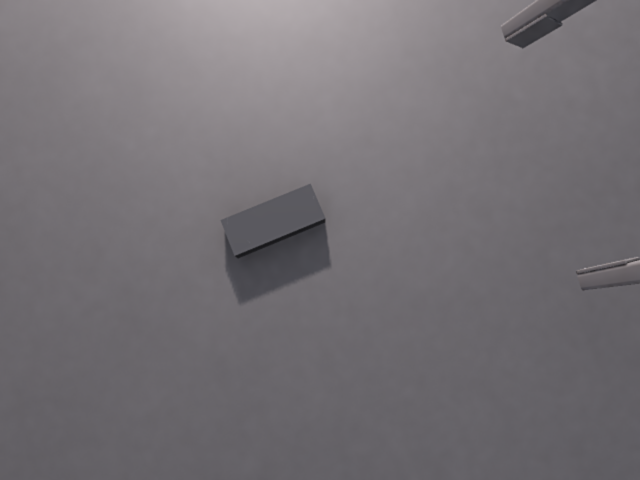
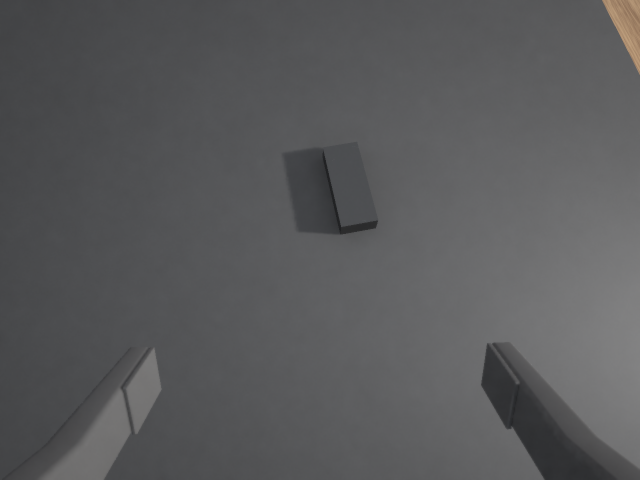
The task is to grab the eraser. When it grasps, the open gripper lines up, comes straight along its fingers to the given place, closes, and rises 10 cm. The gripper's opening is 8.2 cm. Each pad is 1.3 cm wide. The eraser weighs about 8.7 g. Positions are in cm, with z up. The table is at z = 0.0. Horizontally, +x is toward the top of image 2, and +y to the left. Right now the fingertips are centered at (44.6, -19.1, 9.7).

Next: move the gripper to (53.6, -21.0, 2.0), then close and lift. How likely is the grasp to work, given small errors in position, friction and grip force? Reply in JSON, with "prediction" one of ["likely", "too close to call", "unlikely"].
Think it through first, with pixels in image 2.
Open fingertips: (277, 193) and (437, 191)
Their height above the table: 2.0 cm
Way in: clear.
Between the pads: nothing. They close 0.7 cm short of it.
Answer: {"prediction": "unlikely"}

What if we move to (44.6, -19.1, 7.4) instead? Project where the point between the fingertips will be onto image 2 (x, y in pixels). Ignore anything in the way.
(320, 370)

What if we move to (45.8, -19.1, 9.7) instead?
(321, 319)
